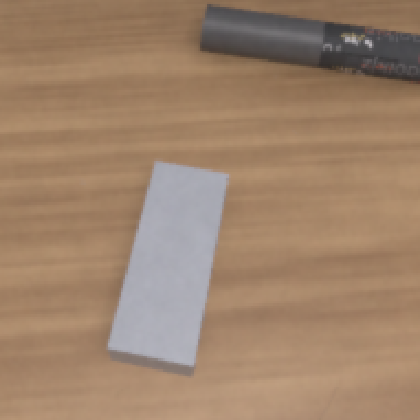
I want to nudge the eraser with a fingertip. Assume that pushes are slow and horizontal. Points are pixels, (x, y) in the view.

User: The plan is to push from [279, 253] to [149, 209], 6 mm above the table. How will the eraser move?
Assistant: It slides, and turns counterclockwise by about 45° (seen from above).
